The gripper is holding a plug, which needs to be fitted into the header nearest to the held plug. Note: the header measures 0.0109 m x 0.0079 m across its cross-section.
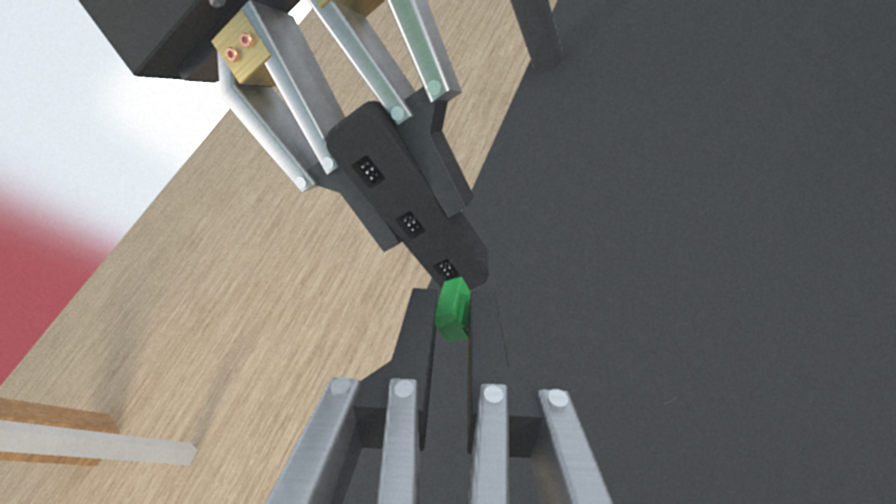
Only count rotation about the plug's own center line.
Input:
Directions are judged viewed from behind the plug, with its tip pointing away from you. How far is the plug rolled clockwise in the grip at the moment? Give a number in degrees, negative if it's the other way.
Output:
-29
